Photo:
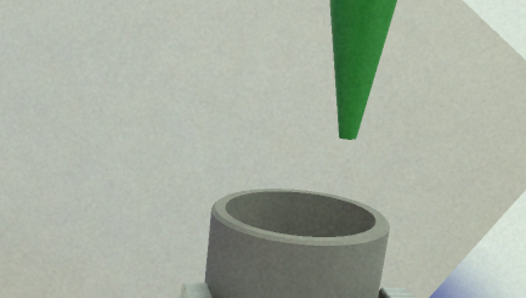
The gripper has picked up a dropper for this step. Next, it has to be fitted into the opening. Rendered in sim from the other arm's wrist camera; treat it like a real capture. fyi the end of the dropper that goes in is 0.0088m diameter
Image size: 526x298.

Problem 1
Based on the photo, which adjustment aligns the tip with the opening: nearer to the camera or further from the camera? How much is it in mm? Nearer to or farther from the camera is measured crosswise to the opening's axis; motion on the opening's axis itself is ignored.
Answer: Further, 4.4 mm
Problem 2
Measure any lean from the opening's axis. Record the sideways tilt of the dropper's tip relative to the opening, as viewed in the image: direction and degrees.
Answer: Right, 1.9°
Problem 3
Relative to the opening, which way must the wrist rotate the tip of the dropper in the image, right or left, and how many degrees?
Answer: Left, 1.9 degrees
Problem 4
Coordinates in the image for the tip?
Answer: (347, 137)
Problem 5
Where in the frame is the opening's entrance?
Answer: (299, 212)
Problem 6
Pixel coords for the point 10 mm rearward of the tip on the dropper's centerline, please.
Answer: (358, 38)
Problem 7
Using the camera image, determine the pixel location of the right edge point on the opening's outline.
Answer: (375, 221)
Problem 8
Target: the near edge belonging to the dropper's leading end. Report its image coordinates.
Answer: (347, 139)
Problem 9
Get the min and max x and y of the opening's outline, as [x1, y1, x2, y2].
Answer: [225, 191, 375, 237]
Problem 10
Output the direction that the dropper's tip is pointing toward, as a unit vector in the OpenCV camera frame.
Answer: [0.00, 0.93, 0.37]
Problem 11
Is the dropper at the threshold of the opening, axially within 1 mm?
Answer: No
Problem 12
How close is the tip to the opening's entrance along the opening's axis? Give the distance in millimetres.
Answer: 9.9 mm
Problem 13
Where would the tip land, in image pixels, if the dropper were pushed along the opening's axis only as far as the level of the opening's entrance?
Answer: (334, 228)
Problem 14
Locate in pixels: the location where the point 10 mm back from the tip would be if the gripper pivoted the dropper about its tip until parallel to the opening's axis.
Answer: (362, 38)
